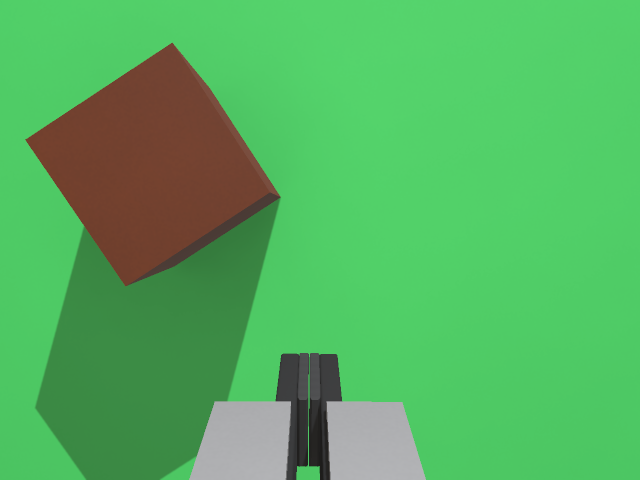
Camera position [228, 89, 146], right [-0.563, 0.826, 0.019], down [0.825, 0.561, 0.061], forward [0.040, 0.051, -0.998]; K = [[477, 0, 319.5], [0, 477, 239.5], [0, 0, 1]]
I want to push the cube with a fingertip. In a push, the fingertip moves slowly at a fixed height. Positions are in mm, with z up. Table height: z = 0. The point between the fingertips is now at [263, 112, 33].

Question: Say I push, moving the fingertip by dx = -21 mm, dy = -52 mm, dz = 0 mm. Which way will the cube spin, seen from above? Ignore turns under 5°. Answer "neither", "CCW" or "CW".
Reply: neither

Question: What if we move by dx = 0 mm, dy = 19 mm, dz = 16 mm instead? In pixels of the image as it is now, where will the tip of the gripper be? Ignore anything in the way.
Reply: [381, 458]

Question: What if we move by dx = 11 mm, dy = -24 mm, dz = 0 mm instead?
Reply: [200, 366]
